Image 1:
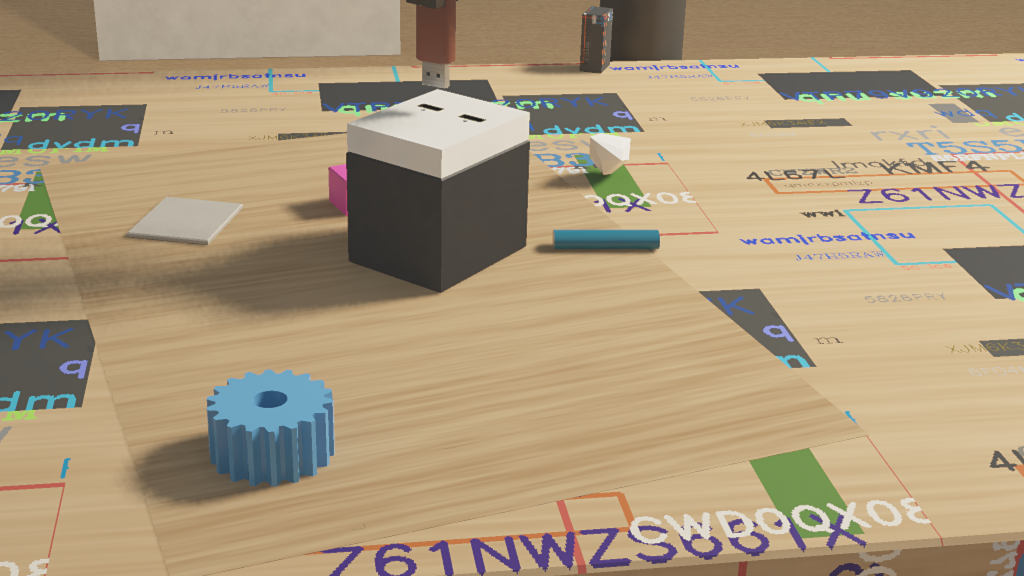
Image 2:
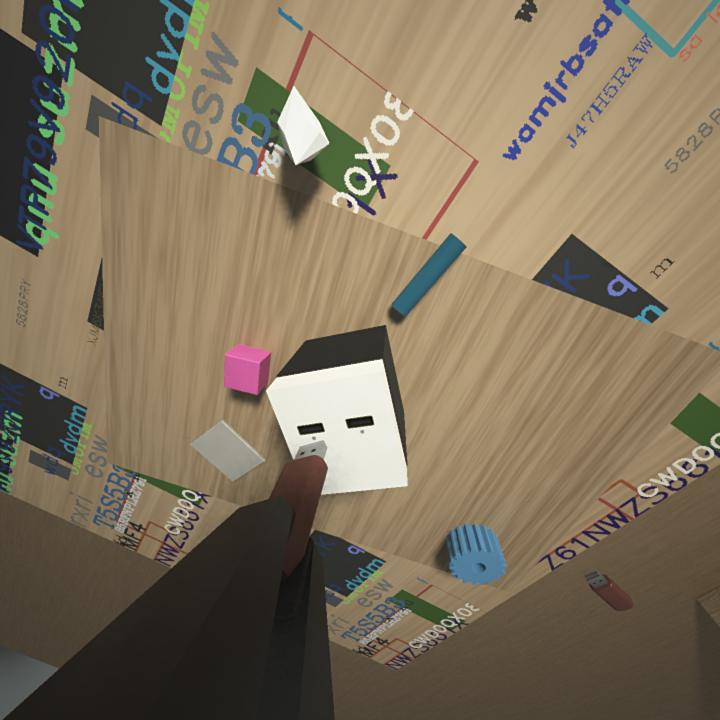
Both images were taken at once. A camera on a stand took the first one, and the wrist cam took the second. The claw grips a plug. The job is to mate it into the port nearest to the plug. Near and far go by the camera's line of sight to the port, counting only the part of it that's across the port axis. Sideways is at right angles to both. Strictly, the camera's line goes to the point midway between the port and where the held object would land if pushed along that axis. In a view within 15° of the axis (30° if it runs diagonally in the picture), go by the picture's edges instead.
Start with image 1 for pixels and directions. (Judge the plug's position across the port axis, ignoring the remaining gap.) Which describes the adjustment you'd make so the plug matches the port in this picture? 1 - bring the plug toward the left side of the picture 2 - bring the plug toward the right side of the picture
1
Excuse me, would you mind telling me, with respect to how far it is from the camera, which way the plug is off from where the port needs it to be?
Too near the camera
